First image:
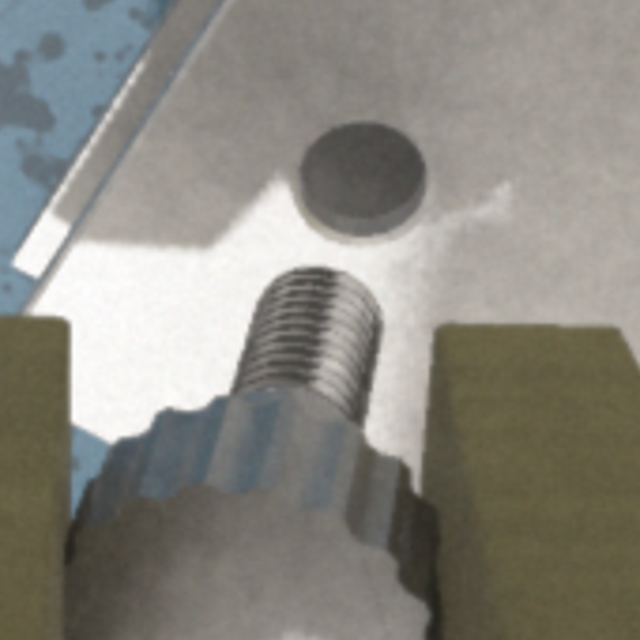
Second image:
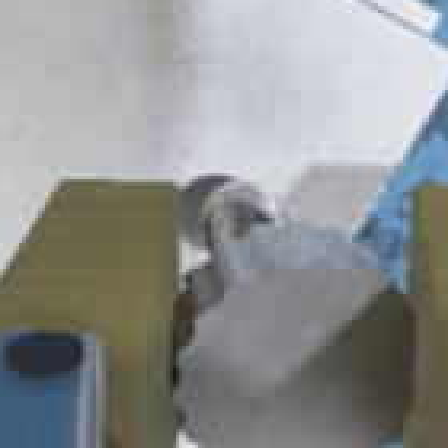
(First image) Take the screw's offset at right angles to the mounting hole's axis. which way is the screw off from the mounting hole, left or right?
left
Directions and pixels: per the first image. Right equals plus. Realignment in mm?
2.9 mm
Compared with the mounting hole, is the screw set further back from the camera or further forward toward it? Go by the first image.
Further back
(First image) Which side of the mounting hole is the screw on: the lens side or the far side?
the far side
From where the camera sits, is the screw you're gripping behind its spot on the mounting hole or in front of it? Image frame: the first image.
Behind
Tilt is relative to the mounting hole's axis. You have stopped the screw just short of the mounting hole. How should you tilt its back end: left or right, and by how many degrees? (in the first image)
Right, 7°
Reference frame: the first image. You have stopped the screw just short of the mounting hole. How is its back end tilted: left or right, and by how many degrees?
Left, 7°
